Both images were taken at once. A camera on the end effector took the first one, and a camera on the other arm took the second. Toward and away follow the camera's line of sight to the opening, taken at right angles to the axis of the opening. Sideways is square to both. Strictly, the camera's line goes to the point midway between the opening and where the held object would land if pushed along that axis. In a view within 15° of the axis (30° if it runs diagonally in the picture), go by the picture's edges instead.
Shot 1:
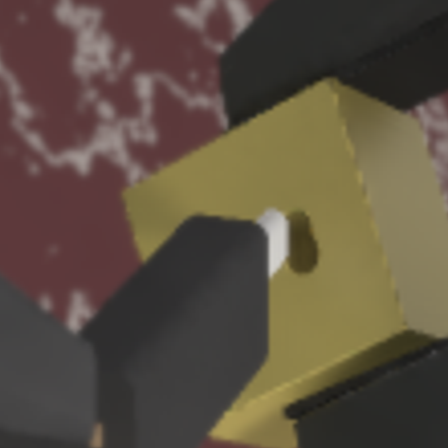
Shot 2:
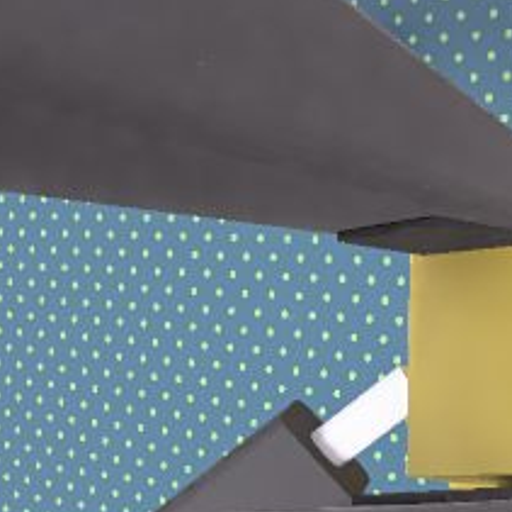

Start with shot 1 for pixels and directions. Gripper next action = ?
Swing the grasped piece's back end 23.7° toward the top of the picture and 21.6° away from the viewer, pivoting on its leading end. Roll it 32.9° anticlockwise, as seen from its back end. Then push it straight in.
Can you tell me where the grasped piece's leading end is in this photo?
(274, 236)
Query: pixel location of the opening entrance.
(296, 242)
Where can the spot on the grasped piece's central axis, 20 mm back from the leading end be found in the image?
(194, 328)
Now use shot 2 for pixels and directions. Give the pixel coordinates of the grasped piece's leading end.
(415, 381)
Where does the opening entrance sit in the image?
(444, 378)
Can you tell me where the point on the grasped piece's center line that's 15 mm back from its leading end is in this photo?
(311, 461)
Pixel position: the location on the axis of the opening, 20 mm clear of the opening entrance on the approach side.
(282, 387)
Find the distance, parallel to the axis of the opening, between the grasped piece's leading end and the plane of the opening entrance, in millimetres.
3.5 mm
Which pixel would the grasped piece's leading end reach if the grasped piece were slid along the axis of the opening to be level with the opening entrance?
(445, 380)
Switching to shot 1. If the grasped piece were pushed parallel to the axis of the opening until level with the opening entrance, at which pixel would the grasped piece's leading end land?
(296, 244)
